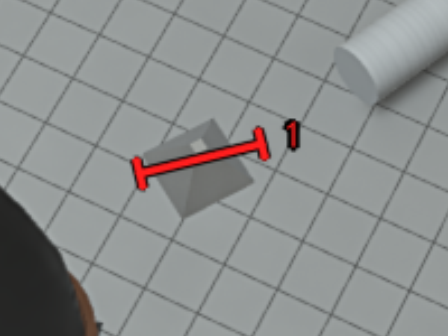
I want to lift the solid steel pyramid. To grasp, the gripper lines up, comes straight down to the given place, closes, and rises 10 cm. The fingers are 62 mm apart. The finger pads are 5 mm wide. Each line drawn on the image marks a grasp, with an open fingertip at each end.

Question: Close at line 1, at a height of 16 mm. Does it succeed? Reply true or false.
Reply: false
